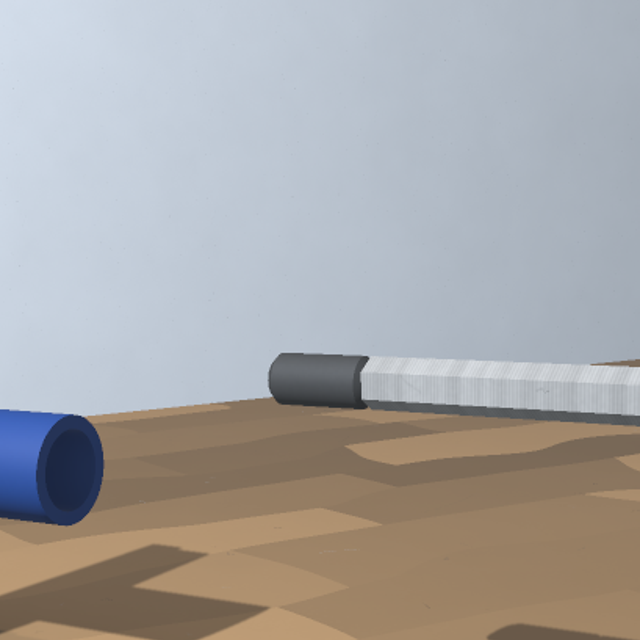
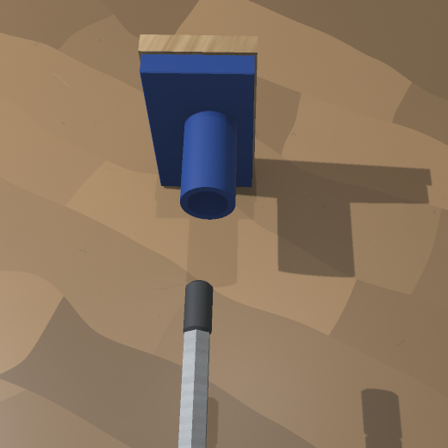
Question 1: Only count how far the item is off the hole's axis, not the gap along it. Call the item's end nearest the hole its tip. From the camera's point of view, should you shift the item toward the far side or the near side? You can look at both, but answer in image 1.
The far side

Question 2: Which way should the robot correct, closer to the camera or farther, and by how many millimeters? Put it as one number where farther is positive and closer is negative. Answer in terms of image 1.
+3.2 mm

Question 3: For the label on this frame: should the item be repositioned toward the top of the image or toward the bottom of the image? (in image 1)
Bottom
